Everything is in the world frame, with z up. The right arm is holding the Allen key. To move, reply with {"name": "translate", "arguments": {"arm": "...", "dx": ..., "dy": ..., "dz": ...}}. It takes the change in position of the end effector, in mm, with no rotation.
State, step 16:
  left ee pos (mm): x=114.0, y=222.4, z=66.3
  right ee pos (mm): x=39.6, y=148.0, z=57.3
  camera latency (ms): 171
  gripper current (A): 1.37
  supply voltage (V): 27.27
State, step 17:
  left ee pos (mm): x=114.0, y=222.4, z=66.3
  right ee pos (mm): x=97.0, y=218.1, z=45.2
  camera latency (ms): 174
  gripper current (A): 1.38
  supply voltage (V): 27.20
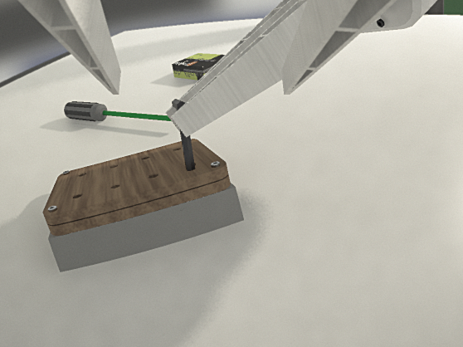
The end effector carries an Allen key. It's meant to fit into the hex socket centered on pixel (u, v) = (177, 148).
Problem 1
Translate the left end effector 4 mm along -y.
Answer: {"name": "translate", "arguments": {"arm": "left", "dx": 0.0, "dy": -4.0, "dz": 0.0}}
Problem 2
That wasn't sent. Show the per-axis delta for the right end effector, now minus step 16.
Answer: x=57.4, y=70.1, z=-12.1
